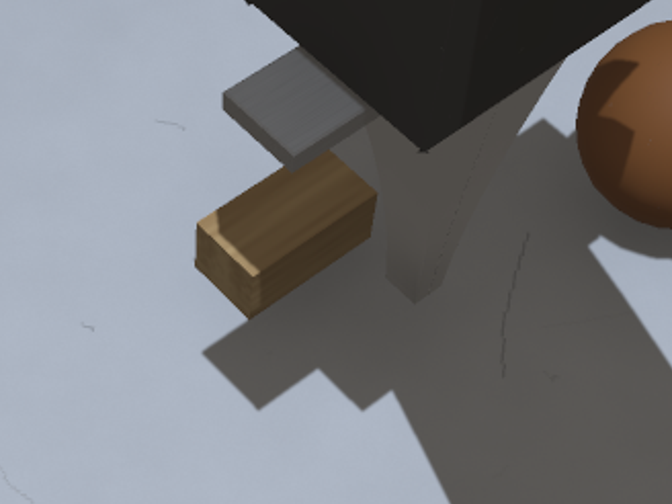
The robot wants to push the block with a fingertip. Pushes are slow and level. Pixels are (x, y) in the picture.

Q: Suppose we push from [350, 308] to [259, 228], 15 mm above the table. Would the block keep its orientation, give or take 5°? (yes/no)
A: no
